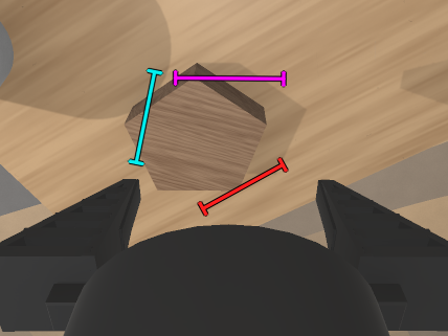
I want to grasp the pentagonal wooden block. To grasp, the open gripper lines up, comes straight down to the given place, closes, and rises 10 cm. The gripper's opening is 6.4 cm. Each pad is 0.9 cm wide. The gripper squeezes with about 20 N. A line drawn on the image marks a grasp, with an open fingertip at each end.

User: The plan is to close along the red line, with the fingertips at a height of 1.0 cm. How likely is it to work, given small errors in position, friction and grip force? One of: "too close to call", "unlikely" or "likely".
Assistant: unlikely
